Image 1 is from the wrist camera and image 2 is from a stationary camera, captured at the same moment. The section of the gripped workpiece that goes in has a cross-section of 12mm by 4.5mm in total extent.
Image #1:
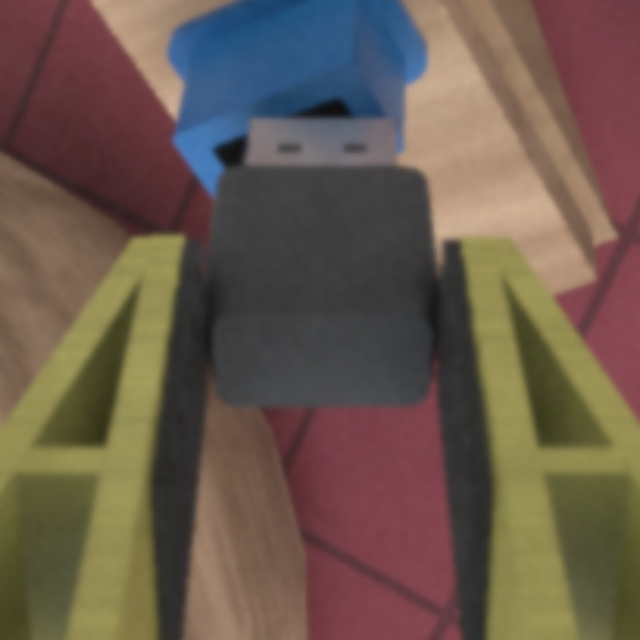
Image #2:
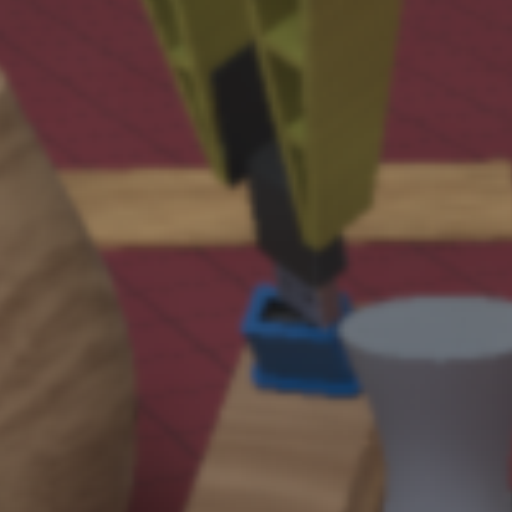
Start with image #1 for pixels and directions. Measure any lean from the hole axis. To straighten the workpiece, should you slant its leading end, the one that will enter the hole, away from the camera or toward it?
toward
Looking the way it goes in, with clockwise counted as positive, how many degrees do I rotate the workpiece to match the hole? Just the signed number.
-28
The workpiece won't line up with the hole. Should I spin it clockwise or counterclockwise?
Spin it 28° counterclockwise.
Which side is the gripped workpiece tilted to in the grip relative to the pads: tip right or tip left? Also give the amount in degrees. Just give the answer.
0°
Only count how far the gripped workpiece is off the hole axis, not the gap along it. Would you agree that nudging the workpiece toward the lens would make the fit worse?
Yes
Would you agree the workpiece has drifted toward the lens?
Yes
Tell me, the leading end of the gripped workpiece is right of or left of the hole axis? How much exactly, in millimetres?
2.8 mm right
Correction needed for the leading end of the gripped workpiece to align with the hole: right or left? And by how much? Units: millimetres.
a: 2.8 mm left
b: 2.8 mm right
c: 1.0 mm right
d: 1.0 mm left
a
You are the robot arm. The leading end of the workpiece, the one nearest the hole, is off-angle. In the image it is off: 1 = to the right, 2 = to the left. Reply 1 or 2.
2
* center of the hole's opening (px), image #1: (288, 143)
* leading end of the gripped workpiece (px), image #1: (322, 141)
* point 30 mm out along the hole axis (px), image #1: (262, 394)
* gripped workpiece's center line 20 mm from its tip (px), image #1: (322, 263)
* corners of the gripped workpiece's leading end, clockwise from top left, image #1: (249, 117), (394, 117), (393, 165), (250, 165)
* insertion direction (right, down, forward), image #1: [0.05, -0.62, 0.78]
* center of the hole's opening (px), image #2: (294, 312)
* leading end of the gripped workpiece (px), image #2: (309, 305)
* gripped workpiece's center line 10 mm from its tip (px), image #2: (303, 265)
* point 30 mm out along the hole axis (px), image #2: (246, 205)
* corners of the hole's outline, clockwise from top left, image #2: (265, 297), (331, 303), (323, 327), (256, 321)
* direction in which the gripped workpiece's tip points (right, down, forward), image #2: [0.11, 0.83, 0.55]
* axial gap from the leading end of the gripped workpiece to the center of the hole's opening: 2.0 mm
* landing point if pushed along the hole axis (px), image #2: (313, 312)
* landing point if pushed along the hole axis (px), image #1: (323, 127)
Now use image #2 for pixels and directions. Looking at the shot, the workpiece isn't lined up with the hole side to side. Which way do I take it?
Left
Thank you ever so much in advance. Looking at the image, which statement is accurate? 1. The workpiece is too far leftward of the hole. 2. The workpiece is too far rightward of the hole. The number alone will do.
2
